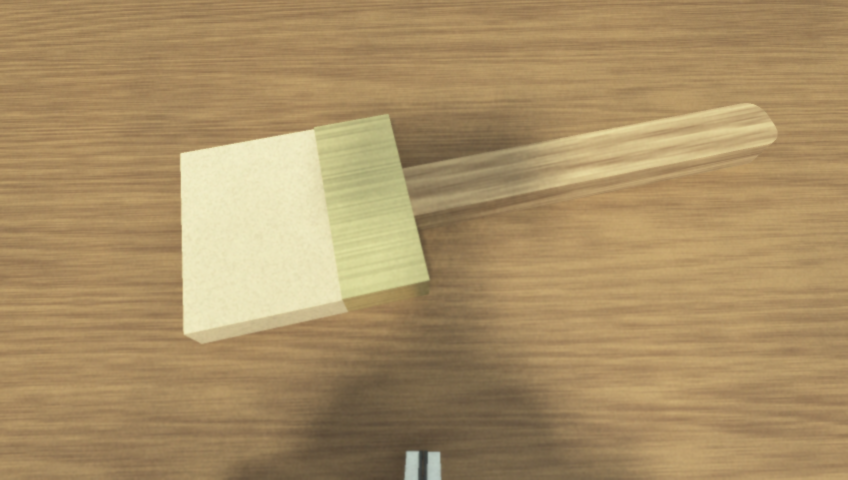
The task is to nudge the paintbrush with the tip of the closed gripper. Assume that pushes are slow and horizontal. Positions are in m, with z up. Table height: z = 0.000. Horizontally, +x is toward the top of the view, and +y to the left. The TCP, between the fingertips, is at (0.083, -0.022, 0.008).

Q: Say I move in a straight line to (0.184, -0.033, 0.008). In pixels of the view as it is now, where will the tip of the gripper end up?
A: (455, 147)

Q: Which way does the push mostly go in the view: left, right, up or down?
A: up

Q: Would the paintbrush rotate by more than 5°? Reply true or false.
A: true
